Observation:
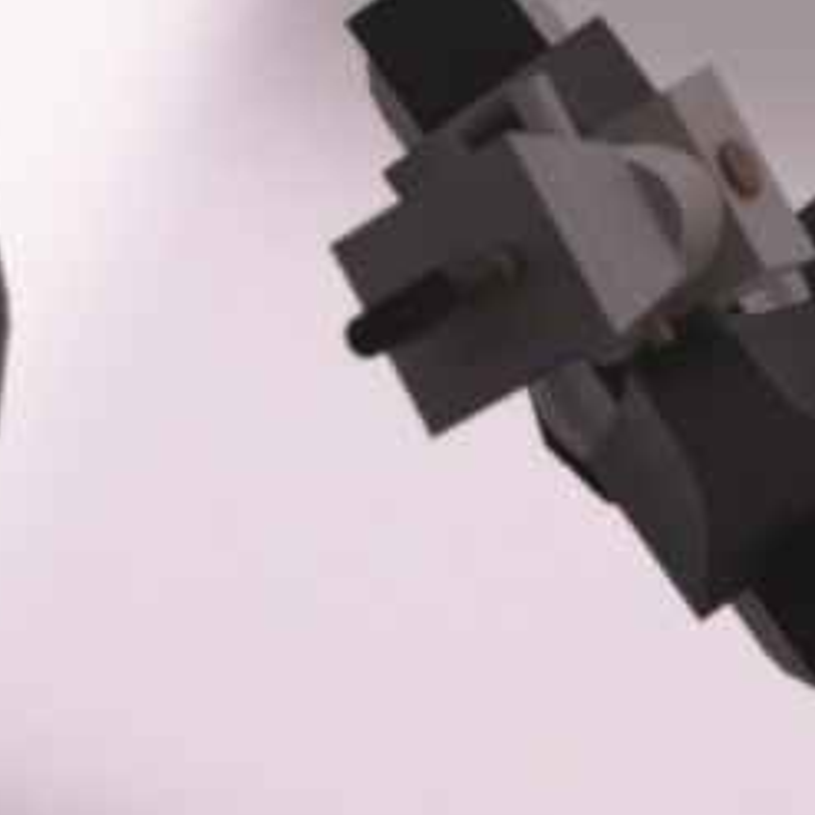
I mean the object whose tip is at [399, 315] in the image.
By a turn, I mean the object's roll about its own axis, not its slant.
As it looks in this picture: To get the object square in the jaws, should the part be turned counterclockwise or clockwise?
counterclockwise
